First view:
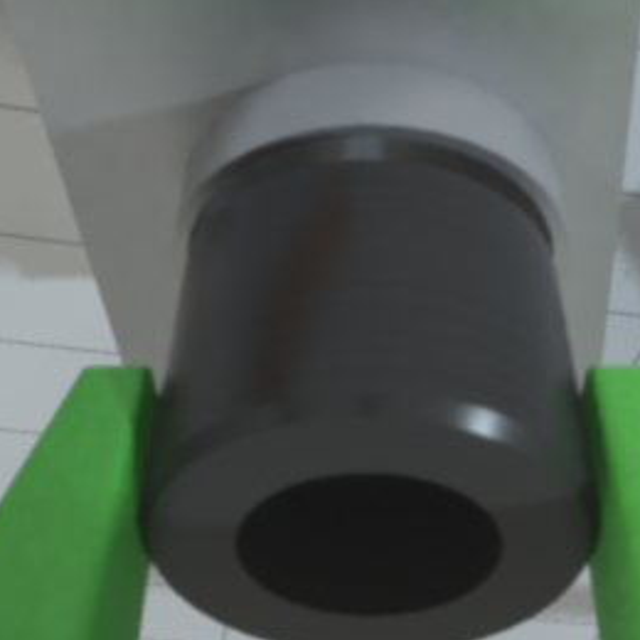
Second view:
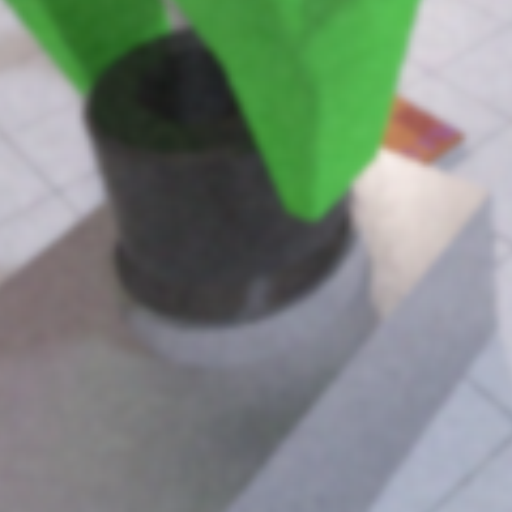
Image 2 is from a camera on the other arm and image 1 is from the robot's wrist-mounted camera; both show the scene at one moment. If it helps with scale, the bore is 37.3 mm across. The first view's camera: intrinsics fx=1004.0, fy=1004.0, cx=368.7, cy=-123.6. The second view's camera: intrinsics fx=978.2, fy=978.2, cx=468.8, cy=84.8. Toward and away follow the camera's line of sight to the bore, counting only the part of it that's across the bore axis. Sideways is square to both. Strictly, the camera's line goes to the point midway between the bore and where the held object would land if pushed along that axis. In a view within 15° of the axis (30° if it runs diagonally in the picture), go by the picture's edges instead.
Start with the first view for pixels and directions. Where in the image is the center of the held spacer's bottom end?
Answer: (370, 295)
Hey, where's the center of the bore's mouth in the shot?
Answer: (370, 264)
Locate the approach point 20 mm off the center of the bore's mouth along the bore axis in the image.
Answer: (370, 467)
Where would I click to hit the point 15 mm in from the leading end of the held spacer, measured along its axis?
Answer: (369, 447)
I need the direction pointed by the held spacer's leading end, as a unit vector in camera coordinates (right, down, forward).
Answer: [0.01, -0.50, 0.87]
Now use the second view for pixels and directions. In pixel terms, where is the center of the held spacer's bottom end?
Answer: (236, 201)
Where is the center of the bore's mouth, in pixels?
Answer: (234, 229)
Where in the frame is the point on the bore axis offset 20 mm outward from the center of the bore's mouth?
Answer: (207, 132)
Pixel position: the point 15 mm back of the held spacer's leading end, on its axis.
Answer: (219, 124)
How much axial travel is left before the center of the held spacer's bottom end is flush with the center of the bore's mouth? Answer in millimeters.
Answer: 4.7 mm
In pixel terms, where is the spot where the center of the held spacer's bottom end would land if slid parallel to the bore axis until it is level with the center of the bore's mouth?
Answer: (241, 222)
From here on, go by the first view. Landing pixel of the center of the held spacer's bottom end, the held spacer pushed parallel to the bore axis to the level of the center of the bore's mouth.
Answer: (370, 253)
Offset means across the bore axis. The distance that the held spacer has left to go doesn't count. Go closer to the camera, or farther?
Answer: Farther.
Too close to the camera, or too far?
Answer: Too close.
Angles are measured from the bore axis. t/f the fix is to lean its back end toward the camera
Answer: false
